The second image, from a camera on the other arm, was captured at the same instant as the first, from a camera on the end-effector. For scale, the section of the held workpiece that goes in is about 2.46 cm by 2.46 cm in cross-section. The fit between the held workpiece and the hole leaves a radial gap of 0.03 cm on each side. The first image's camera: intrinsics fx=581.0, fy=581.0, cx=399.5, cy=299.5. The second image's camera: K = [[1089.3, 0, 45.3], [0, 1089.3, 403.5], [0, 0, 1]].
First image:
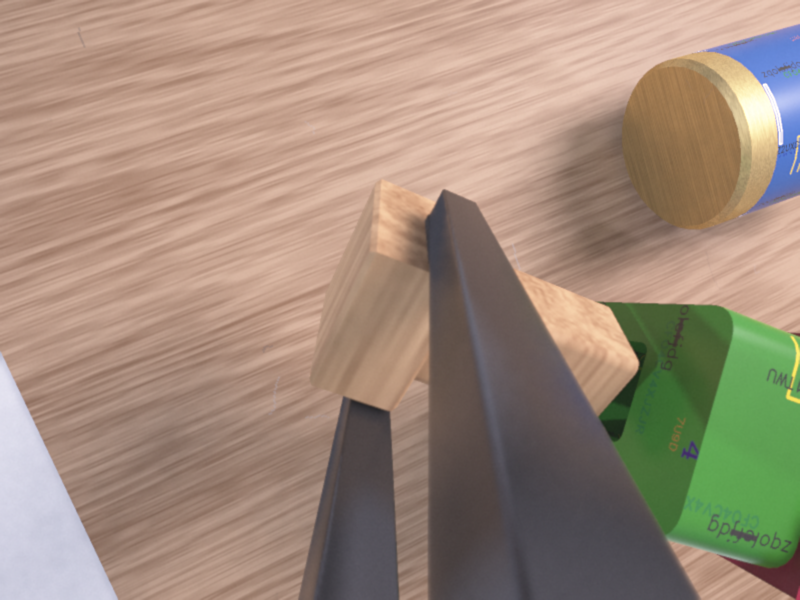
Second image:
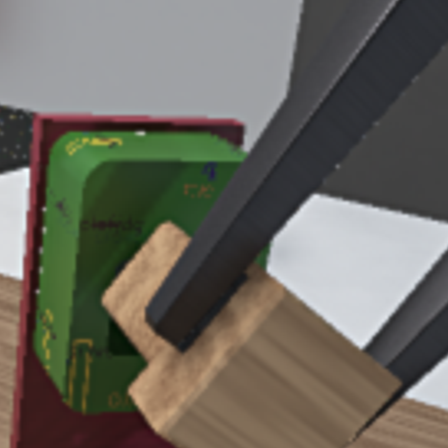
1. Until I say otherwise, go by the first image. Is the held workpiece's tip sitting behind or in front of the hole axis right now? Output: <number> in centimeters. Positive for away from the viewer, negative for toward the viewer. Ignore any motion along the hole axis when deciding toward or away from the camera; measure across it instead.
-0.8
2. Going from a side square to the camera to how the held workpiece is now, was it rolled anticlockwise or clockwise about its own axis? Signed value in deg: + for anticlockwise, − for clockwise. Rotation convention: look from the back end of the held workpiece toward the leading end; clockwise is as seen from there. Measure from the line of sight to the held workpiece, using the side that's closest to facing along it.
-31
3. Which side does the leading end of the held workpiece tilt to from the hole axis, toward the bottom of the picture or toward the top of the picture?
down
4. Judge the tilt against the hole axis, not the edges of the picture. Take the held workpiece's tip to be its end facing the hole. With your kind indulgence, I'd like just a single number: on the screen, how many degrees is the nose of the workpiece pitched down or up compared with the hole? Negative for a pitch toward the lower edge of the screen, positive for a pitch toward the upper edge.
-2°
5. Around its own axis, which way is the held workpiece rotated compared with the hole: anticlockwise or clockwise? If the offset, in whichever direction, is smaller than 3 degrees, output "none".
clockwise
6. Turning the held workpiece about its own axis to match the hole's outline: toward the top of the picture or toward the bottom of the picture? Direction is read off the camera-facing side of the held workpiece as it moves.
up
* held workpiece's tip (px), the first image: (592, 369)
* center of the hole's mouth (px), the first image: (604, 385)
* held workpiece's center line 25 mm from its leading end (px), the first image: (502, 335)
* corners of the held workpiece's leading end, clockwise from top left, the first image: (607, 302), (641, 366), (576, 440), (553, 372)
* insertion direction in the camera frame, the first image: [0.92, 0.32, 0.23]
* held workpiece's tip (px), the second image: (169, 289)
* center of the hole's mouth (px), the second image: (159, 307)
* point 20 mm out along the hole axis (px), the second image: (189, 338)
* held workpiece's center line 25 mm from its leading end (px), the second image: (207, 329)
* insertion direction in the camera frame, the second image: [-0.26, -0.44, 0.86]
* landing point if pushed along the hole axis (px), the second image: (154, 274)
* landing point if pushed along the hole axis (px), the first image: (626, 381)
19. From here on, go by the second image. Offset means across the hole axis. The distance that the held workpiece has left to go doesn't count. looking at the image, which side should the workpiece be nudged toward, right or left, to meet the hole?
right
